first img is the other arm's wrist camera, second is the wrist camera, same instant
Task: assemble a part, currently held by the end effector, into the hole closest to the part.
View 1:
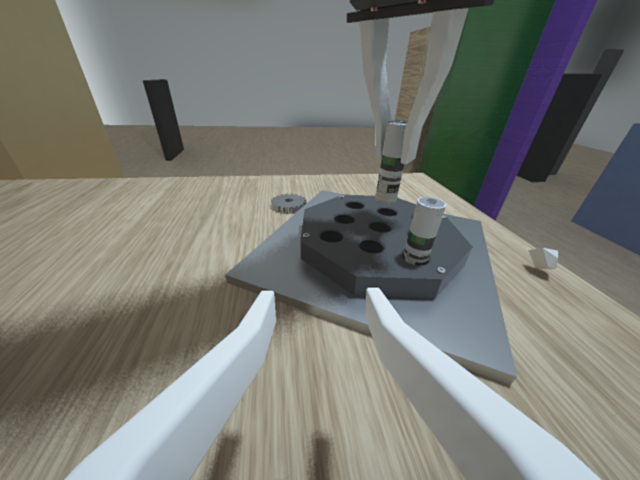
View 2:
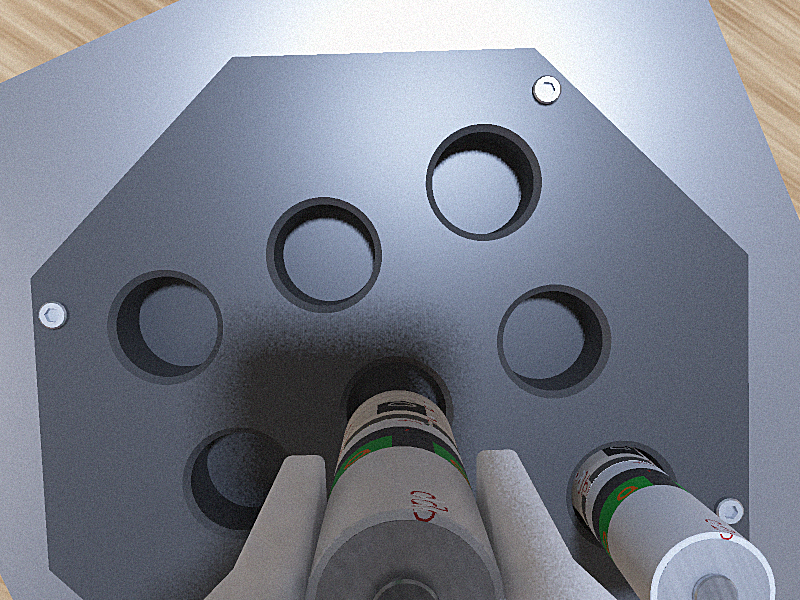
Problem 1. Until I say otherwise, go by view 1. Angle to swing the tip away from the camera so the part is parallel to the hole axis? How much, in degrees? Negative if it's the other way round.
0
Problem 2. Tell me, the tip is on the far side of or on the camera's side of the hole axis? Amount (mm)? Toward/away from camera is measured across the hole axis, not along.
0.2 mm to the far side
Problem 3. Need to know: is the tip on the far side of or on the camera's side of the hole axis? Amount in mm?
0.2 mm to the far side
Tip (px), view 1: (385, 199)
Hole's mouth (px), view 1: (380, 226)
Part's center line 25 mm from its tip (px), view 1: (390, 174)
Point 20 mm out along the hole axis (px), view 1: (383, 208)
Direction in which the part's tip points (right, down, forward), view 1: [-0.04, 0.84, 0.54]
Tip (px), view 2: (398, 444)
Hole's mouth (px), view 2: (396, 412)
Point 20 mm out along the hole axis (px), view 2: (397, 433)
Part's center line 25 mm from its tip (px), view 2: (400, 482)
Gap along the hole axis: 30.1 mm
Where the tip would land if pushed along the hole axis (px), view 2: (397, 411)
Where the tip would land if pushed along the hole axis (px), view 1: (380, 226)
